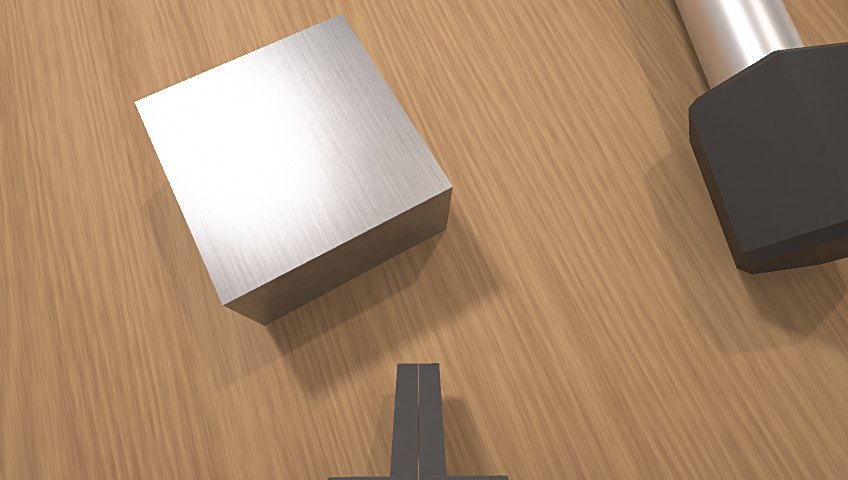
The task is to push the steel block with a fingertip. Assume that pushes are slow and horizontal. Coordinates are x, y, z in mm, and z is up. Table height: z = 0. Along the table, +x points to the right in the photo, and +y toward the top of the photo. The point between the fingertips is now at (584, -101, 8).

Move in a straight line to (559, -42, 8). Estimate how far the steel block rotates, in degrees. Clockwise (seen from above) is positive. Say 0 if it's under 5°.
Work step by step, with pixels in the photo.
The push goes from (418, 384) to (336, 179).
In the photo, it goes mostly up.
The center of mass is at (303, 170). Projected to the push's height, it's at (309, 182).
The push's line passes right of the center of mass.
Pushing up, right of the center of mass, turns it counterclockwise.
Answer: -12
